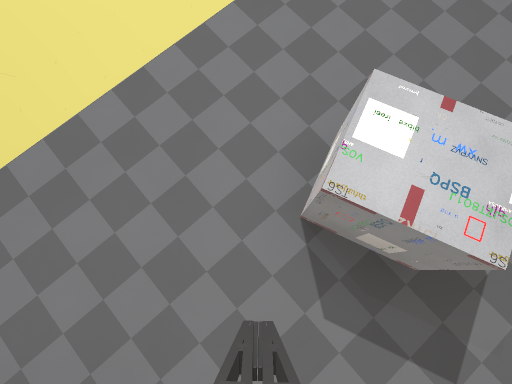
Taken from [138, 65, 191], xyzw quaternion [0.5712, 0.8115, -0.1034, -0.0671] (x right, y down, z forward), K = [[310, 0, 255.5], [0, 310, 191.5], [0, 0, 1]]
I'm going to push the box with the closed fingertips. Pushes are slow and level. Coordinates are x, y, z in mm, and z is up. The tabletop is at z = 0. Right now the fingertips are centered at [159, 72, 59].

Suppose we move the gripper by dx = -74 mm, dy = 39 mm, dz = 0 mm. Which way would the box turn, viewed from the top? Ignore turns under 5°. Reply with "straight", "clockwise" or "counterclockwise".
straight

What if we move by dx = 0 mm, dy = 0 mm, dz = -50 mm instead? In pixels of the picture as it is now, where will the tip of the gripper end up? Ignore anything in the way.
[258, 311]

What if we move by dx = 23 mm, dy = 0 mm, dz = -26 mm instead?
[241, 367]

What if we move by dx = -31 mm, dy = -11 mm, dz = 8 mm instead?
[259, 241]

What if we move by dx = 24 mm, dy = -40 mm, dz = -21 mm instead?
[157, 340]

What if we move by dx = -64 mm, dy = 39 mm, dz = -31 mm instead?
[369, 222]

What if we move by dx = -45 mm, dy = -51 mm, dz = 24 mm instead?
[168, 164]
